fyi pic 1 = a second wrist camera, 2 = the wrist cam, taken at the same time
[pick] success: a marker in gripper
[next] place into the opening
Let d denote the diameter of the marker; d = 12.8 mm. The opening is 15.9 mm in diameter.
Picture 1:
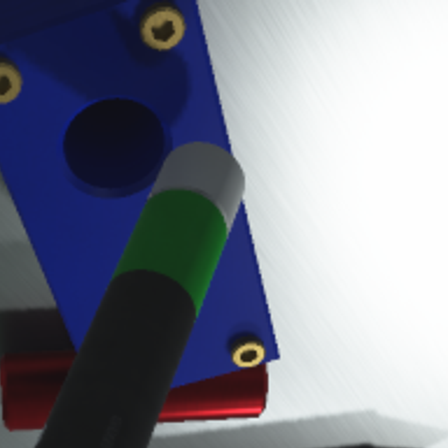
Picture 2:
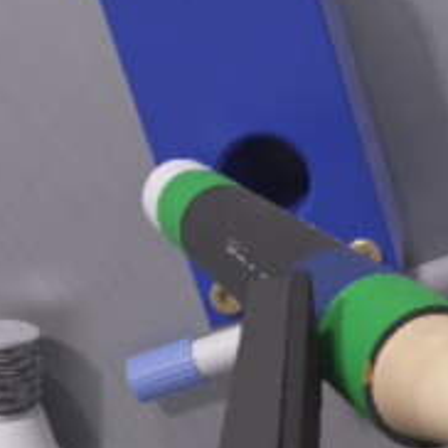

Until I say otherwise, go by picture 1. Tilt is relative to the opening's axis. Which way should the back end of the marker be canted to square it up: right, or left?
It should be canted right.

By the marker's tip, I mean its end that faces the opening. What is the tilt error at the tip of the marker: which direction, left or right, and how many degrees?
Right, 22°
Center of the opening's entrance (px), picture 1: [114, 148]
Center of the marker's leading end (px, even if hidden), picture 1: [204, 175]
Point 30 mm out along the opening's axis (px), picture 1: [133, 270]
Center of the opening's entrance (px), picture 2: [264, 183]
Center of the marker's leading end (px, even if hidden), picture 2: [180, 197]
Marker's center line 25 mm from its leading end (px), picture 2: [215, 222]
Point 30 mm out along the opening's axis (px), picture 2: [241, 220]
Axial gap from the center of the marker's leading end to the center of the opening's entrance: 0.0094 m
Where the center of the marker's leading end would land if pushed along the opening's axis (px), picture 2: [190, 187]
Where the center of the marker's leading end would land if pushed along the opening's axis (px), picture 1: [196, 140]

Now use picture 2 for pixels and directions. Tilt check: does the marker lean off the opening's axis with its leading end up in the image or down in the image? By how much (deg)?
2° down

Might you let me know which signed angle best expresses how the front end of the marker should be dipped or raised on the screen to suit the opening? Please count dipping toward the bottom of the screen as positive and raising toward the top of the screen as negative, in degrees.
-2°
